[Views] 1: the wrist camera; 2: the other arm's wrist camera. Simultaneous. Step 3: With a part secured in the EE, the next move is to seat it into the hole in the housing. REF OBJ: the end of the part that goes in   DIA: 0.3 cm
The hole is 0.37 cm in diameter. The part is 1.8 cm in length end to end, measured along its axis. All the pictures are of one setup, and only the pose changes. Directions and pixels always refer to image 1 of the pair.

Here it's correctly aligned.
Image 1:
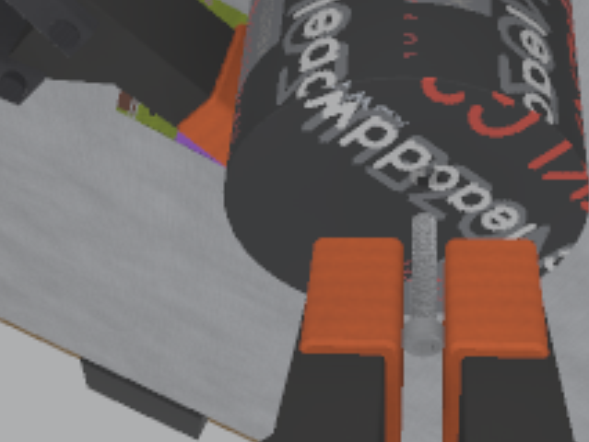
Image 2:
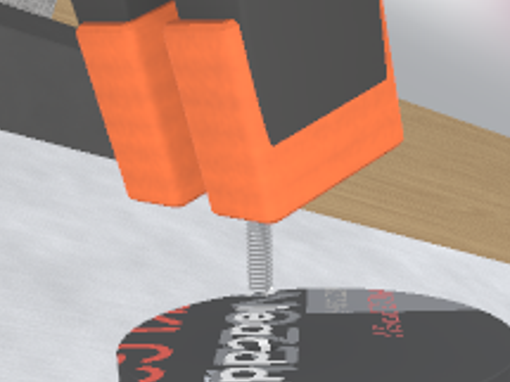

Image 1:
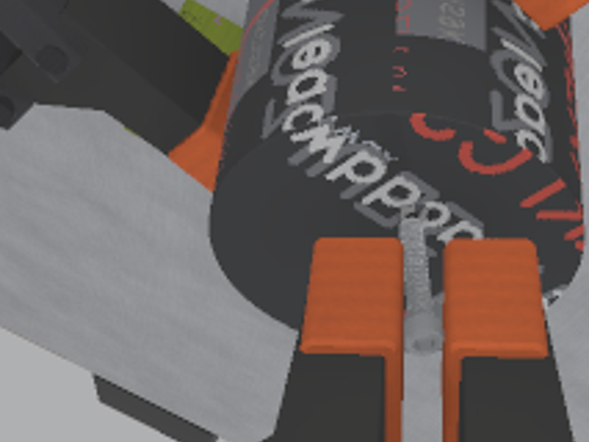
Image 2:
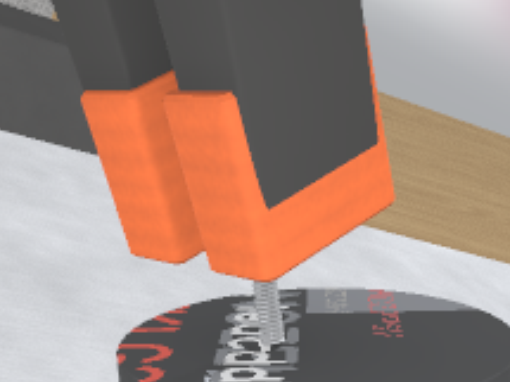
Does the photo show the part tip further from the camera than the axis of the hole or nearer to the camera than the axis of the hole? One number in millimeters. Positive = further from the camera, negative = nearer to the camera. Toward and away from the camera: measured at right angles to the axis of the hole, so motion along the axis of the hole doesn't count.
1
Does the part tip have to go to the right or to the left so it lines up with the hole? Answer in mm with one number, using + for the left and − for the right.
0
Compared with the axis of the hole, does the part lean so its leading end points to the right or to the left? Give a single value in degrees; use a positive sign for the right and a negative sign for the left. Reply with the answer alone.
-7
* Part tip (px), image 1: x=410, y=225

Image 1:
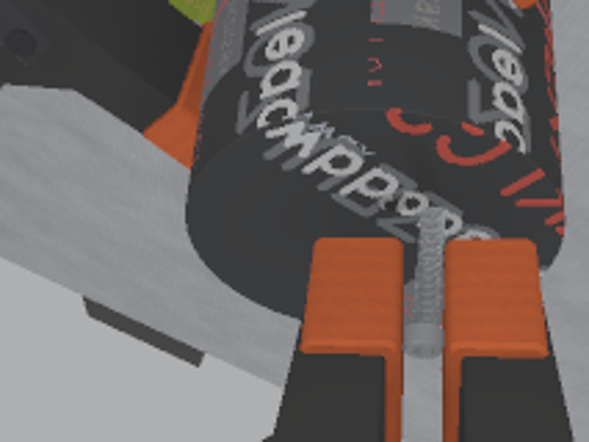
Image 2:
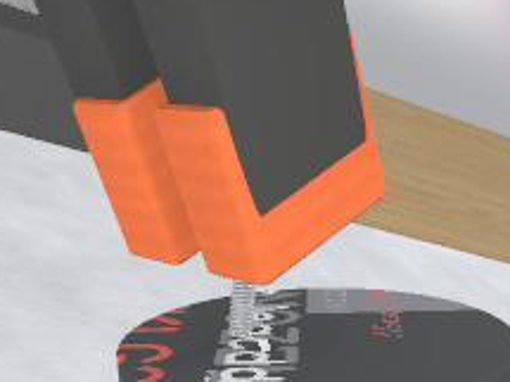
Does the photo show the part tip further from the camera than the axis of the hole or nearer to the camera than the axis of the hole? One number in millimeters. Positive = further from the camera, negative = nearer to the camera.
1
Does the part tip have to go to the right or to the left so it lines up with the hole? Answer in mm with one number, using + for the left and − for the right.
5
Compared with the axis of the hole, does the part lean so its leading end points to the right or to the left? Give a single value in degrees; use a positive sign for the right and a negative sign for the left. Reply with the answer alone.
4
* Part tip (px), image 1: x=433, y=212

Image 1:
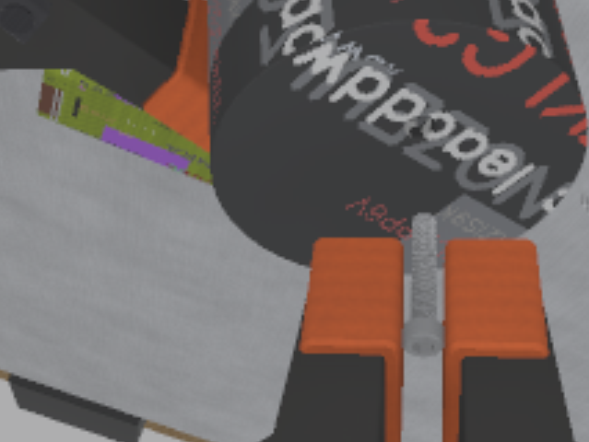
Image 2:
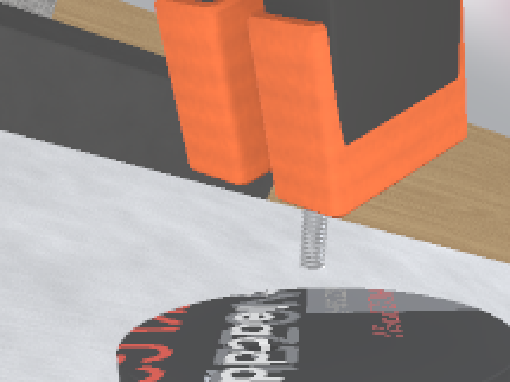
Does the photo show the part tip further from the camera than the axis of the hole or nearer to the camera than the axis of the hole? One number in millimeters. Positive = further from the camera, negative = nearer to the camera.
8
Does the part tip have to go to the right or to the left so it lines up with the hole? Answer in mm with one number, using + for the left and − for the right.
-1
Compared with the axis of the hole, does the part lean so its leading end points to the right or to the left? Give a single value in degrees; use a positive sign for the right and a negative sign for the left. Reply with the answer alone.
7
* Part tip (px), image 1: x=424, y=220

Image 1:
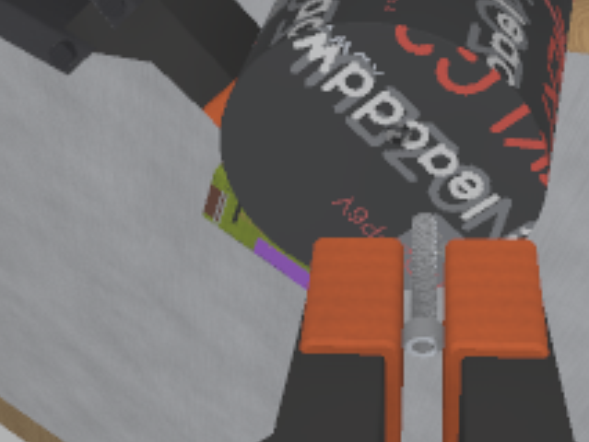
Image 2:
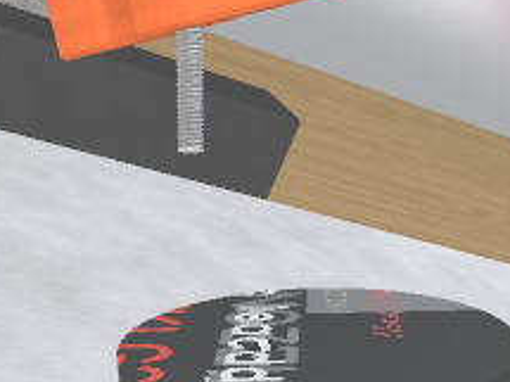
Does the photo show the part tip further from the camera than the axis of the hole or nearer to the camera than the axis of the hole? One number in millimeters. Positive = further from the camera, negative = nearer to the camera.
-5
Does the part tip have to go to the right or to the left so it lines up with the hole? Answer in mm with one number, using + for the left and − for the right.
6
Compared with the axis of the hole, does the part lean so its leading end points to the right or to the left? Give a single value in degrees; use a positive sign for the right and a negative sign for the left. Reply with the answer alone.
-10
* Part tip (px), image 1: x=424, y=220
